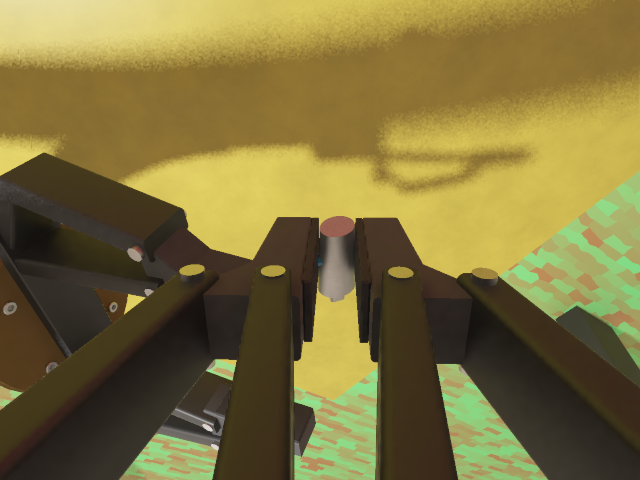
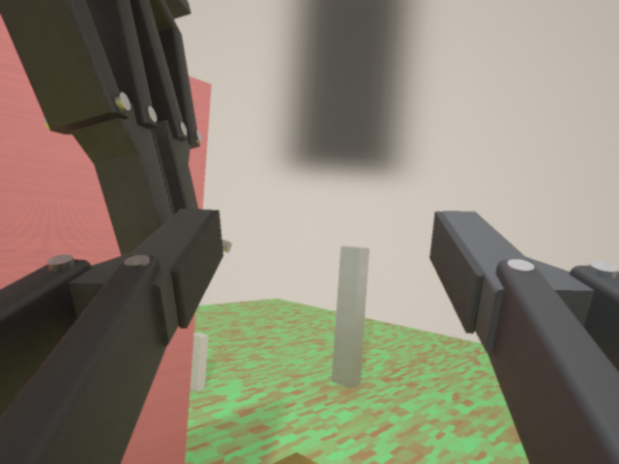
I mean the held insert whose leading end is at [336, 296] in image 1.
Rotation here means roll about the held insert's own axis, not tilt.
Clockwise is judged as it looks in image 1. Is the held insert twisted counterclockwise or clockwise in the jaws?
Counterclockwise
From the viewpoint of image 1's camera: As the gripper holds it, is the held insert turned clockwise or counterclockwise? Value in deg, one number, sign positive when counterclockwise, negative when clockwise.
17
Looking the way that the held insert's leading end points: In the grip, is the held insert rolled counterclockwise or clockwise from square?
Counterclockwise
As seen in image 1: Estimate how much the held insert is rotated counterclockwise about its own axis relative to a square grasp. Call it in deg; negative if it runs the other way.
17
